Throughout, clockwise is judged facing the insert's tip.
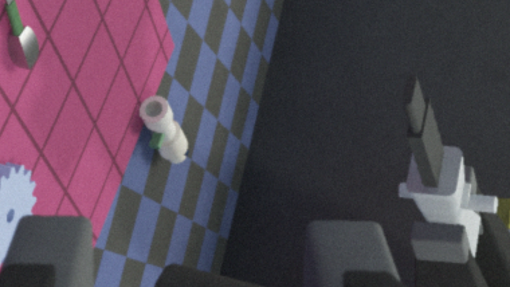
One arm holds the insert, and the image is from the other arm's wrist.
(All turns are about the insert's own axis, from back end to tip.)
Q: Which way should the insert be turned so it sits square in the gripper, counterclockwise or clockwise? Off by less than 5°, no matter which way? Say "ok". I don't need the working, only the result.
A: ok
